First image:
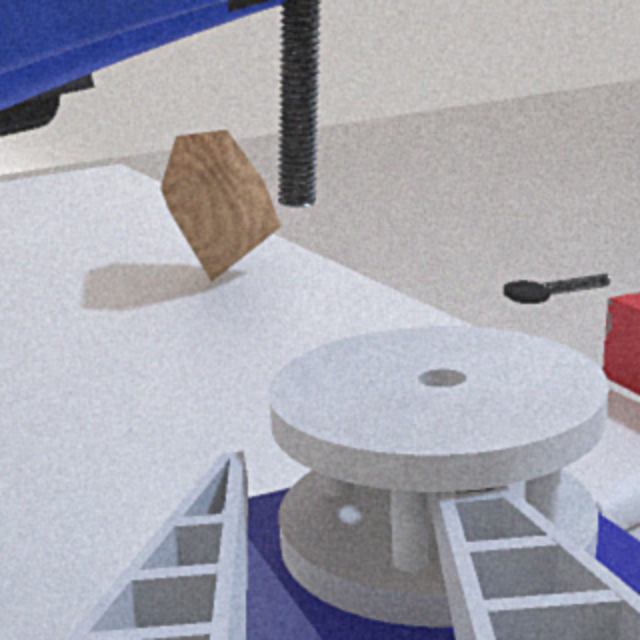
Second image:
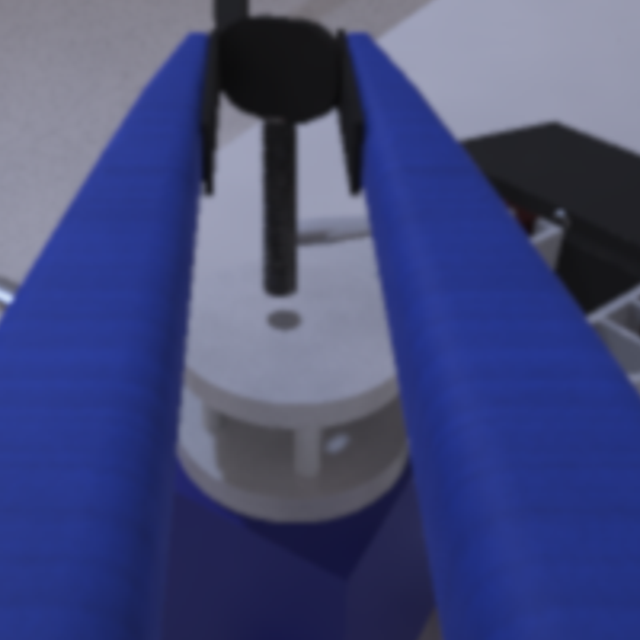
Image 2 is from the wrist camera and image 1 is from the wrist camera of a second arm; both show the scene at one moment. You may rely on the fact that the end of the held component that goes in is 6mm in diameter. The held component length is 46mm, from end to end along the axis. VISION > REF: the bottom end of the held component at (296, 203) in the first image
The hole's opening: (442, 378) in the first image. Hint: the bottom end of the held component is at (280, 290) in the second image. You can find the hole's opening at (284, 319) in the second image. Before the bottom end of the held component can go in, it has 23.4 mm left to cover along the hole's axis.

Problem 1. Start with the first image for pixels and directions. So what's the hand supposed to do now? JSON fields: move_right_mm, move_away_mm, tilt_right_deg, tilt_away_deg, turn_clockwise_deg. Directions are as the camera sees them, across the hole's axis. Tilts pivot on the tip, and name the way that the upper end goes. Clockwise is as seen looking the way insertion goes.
{"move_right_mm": 20.8, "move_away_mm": -15.3, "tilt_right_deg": -5, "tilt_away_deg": 3, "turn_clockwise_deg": 0}
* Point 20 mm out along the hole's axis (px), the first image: (441, 243)
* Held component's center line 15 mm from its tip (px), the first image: (299, 99)
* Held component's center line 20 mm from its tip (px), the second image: (279, 175)
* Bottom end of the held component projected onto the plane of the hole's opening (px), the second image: (279, 407)
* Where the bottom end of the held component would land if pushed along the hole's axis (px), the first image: (306, 348)
